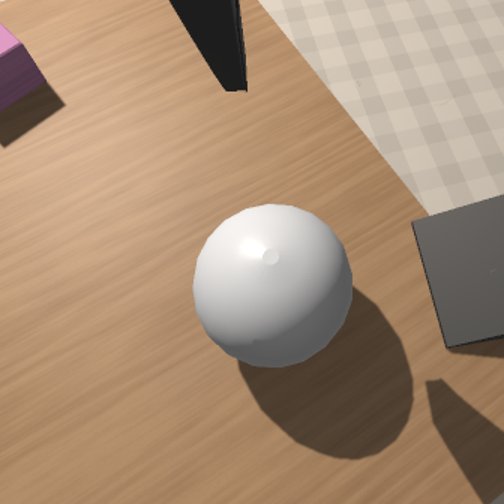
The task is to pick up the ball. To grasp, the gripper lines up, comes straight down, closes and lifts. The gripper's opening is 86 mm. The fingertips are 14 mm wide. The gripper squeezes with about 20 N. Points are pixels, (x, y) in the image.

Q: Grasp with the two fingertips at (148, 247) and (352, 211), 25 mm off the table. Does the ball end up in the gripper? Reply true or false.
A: false
